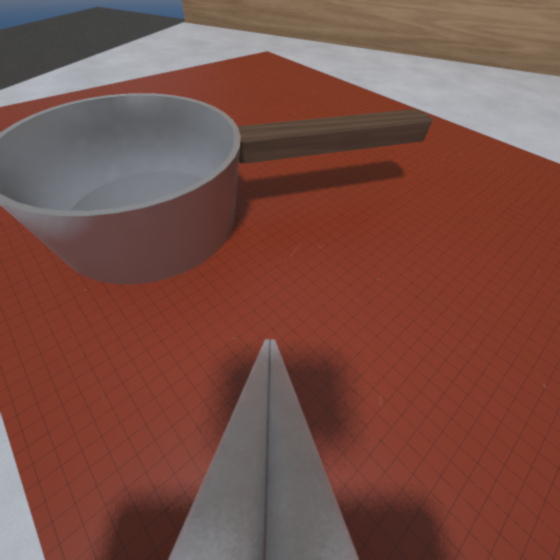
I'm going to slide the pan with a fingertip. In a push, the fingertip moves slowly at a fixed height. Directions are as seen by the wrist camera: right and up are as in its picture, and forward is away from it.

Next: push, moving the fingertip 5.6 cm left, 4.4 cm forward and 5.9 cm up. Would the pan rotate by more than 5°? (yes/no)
no
